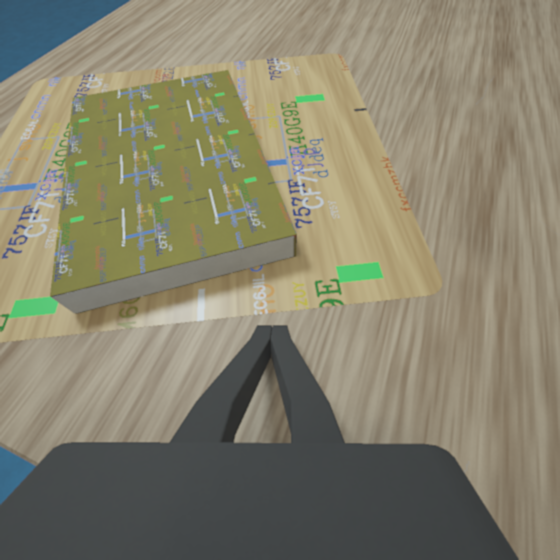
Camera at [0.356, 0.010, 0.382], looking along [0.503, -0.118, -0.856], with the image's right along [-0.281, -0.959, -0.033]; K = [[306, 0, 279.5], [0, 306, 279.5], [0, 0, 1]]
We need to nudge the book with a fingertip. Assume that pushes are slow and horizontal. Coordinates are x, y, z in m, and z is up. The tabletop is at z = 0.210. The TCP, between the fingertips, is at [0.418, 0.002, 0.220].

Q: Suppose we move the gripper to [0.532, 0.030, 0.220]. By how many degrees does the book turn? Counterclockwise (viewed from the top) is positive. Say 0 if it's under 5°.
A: 0

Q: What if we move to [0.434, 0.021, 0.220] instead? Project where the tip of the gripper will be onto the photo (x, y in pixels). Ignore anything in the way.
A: [232, 320]

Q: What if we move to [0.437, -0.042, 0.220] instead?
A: [333, 287]

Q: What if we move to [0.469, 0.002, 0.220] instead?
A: [251, 263]
